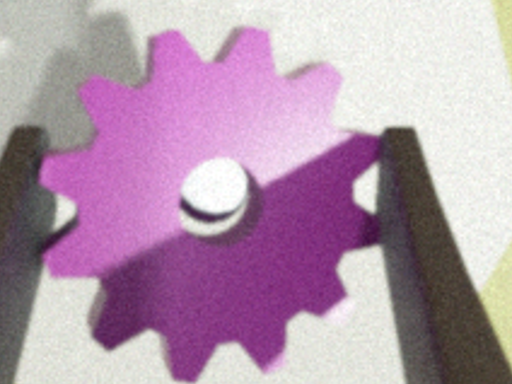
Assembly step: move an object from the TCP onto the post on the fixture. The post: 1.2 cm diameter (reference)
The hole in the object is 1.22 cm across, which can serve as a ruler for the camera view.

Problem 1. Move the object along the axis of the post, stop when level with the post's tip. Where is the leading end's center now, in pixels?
[209, 186]
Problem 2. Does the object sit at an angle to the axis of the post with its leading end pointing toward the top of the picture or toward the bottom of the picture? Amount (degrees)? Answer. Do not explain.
0.1° up
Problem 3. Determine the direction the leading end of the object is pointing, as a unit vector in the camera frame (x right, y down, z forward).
[-0.23, 0.00, 0.97]
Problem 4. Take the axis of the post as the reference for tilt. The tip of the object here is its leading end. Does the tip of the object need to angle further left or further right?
Further right
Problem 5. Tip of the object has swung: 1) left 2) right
1
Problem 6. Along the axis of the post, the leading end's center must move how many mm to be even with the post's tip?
Unclear from nearly end-on: probably 0 to 11 mm. A side view would settle it.
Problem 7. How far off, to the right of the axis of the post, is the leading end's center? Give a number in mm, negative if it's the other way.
0.0
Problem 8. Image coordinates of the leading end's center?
[208, 193]
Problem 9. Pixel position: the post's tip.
[209, 186]
